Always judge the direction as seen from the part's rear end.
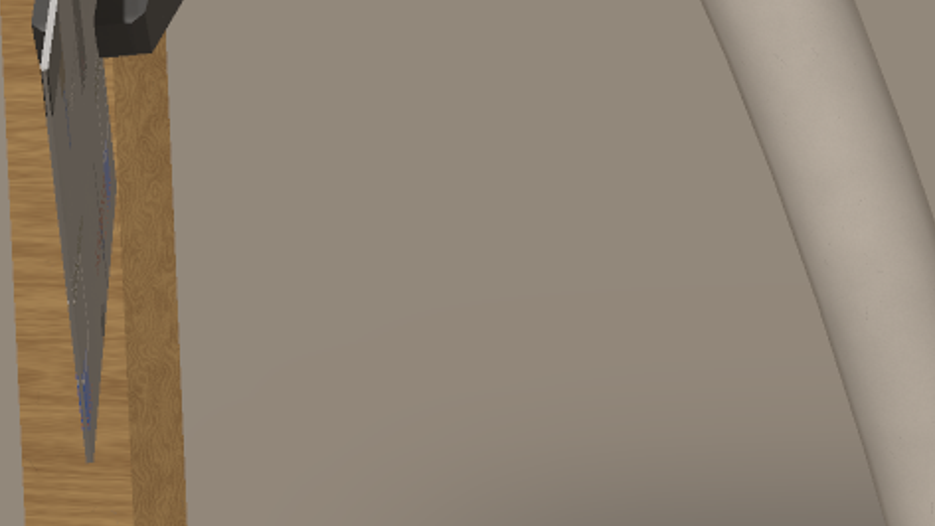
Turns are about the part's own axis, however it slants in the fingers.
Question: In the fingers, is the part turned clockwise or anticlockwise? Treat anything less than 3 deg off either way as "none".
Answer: anticlockwise
